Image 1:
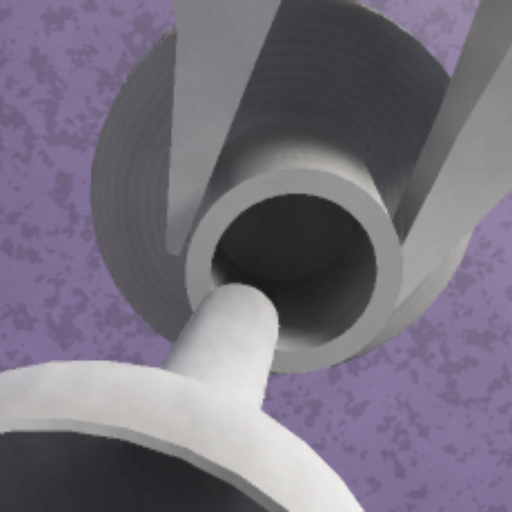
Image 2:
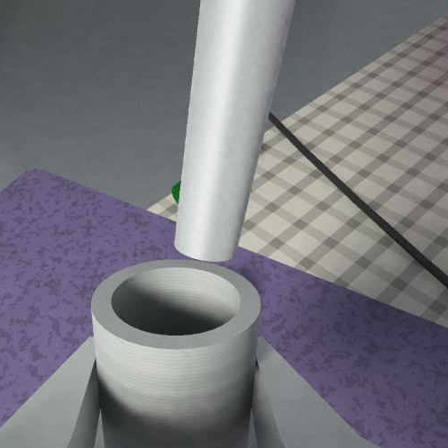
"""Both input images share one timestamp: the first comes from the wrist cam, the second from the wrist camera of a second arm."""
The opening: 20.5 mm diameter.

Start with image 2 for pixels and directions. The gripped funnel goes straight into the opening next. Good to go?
No. Tilt the gripped funnel's back end 7° left and 3° toward the camera, pivoting on its tip. Shift the gripped funnel 4.6 mm left and 7.0 mm toward the camera. Then push it straight in.
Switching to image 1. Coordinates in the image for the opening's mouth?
(292, 274)
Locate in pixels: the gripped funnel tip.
(236, 324)
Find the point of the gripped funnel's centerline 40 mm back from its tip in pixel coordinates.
(178, 462)
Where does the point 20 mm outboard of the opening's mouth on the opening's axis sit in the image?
(301, 327)
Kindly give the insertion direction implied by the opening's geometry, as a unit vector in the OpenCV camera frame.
[0.13, -0.39, 0.91]
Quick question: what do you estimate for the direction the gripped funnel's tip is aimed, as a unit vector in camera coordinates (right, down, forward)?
[0.27, -0.38, 0.88]
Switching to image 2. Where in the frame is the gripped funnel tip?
(205, 248)
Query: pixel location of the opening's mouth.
(175, 297)
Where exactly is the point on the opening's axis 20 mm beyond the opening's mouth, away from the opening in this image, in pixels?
(175, 176)
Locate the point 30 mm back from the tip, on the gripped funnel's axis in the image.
(238, 53)
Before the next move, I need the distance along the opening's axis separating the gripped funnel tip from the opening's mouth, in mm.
5.4 mm
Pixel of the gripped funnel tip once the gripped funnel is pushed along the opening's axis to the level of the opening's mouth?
(204, 276)
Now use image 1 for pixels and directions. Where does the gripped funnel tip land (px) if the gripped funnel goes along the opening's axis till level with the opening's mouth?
(236, 309)
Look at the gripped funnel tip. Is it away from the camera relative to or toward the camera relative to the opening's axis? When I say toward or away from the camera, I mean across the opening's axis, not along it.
away
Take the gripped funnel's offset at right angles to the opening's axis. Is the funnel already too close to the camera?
No
